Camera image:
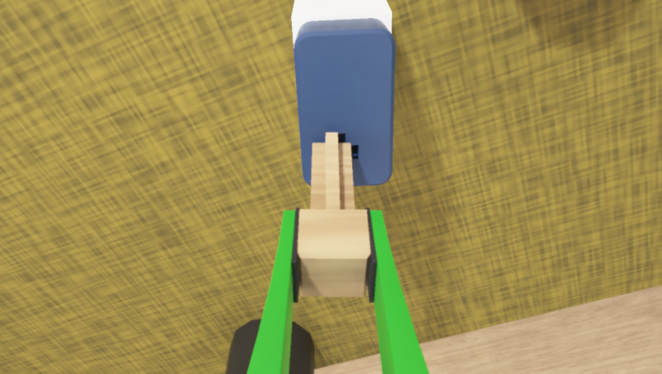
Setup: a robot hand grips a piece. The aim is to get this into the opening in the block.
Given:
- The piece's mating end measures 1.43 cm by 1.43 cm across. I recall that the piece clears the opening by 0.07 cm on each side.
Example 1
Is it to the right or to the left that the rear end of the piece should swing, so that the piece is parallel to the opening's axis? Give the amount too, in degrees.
1° right
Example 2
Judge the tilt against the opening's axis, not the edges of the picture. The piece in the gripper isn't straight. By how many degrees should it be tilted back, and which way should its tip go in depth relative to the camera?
16°, tip away from the camera
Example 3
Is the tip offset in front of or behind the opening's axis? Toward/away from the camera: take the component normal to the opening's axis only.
in front
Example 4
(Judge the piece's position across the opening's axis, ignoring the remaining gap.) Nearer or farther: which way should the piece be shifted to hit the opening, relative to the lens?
Farther
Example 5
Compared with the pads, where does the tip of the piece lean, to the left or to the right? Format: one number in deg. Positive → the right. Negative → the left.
0
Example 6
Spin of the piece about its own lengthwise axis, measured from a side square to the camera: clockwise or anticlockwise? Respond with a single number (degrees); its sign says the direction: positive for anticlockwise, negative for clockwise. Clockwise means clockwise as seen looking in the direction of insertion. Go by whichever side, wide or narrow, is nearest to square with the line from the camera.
-1
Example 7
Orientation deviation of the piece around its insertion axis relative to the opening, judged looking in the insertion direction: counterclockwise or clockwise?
clockwise
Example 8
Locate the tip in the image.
(331, 147)
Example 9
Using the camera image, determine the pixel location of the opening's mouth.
(338, 152)
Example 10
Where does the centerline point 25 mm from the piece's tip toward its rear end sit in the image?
(332, 192)
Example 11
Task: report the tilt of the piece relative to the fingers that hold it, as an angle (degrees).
10
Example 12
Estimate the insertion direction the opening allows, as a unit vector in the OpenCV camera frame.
[0.00, -0.46, 0.89]
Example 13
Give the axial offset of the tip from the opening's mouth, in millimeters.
3.0
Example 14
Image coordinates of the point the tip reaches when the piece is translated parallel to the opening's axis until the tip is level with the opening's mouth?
(331, 144)
